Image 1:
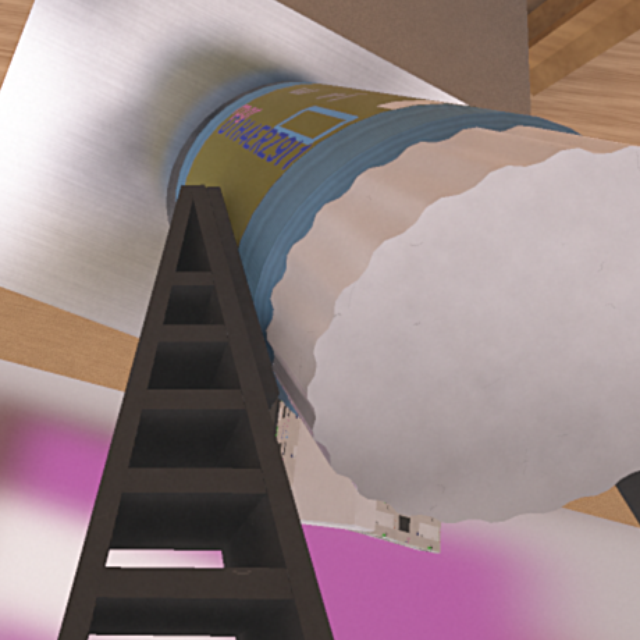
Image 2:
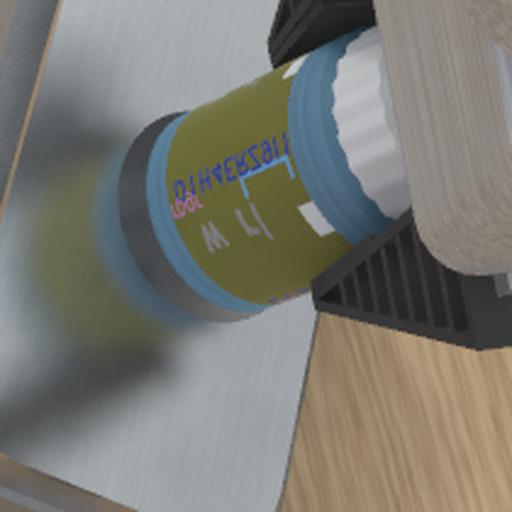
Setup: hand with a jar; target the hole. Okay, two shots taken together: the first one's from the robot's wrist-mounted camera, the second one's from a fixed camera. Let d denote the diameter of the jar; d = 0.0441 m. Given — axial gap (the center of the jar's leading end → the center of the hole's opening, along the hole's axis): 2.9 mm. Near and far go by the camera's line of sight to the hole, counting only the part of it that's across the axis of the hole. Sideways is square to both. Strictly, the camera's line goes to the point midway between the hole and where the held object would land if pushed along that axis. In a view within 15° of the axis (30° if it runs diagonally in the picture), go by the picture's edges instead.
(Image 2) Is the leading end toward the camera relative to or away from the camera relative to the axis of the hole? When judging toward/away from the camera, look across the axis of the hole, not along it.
Away

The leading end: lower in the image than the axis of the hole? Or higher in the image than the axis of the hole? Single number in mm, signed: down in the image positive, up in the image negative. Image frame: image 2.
0

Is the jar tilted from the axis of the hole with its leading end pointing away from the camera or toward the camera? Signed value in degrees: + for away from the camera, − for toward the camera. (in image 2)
-5
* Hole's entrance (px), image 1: [272, 192]
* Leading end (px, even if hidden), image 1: [278, 191]
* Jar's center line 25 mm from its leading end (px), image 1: [331, 228]
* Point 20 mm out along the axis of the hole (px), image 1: [311, 228]
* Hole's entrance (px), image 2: [210, 216]
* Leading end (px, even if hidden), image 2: [223, 212]
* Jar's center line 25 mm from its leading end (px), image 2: [304, 178]
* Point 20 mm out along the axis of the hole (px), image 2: [268, 190]
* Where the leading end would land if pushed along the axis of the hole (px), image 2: [215, 216]
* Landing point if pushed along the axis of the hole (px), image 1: [273, 187]

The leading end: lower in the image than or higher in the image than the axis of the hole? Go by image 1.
Higher

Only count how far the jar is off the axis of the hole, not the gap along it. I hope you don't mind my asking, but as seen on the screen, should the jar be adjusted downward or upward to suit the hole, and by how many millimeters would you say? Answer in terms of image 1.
Downward, 1 mm

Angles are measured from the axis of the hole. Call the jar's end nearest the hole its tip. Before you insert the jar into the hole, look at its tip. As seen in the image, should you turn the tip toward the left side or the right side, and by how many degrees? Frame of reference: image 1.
The left side, 2 degrees
